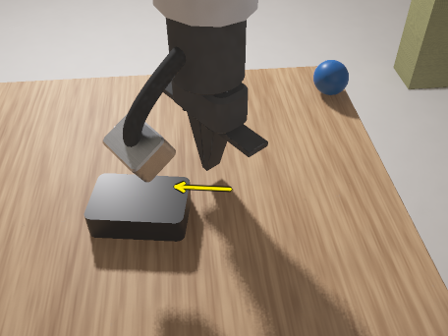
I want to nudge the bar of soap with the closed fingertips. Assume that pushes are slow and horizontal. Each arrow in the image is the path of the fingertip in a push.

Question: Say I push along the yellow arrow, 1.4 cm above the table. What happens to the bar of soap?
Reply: It slides, and turns counterclockwise by about 15° (seen from above).
